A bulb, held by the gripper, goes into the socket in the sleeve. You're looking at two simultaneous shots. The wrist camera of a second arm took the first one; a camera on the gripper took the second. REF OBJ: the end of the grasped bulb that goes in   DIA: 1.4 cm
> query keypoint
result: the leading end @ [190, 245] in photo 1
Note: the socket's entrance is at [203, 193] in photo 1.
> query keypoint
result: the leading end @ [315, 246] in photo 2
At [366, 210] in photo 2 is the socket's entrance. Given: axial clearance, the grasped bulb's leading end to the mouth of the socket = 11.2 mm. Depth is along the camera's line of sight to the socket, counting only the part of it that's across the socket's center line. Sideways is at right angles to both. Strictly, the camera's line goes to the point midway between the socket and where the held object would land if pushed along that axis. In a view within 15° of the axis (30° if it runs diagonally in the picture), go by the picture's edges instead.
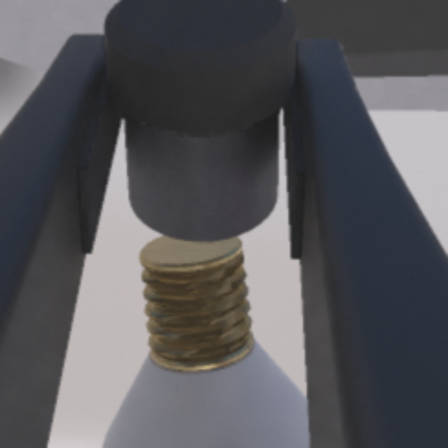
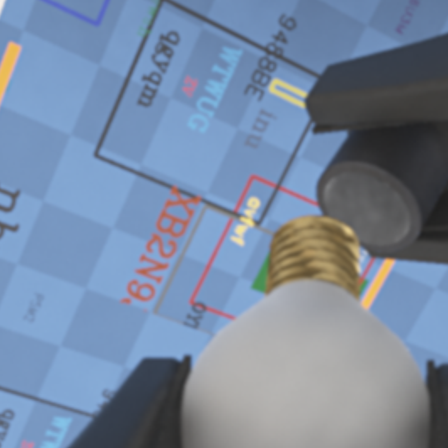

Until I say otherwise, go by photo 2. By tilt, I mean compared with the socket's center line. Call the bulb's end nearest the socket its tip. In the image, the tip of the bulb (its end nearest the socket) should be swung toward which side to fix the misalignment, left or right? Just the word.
right
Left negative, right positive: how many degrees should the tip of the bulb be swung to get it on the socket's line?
20°
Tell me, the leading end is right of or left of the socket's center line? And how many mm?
3.7 mm left
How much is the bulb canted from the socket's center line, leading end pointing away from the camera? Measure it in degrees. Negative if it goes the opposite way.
11
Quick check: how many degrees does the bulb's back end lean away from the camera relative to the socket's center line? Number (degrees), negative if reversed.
-11
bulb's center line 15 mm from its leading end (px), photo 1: [202, 355]
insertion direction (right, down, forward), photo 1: [-0.01, -0.88, -0.48]
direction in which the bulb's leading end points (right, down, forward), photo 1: [-0.11, -0.99, -0.10]
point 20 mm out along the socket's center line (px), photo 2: [312, 297]
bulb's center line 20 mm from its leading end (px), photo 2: [309, 347]
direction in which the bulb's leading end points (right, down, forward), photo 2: [0.04, -0.75, 0.66]
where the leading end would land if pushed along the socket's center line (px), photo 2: [344, 200]
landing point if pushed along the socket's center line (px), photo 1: [188, 177]
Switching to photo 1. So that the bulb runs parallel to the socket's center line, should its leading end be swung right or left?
right
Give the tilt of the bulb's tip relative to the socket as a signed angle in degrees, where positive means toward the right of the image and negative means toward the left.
-5°
